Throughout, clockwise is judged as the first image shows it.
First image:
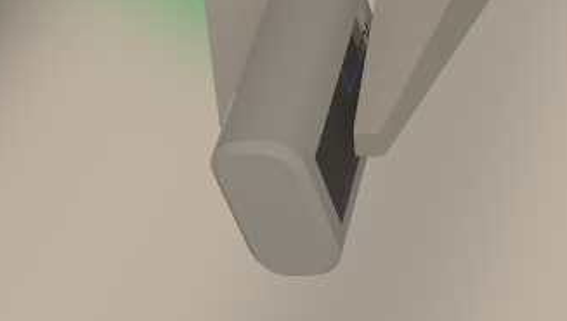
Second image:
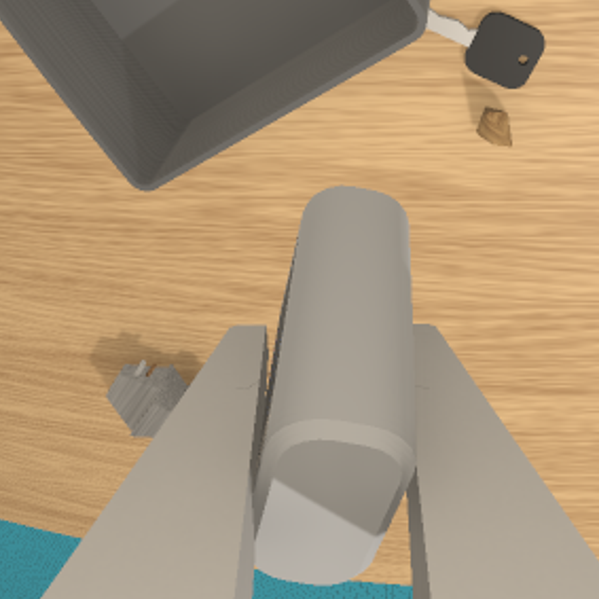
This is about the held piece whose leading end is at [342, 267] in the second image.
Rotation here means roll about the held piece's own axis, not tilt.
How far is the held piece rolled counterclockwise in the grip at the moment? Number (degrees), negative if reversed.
12
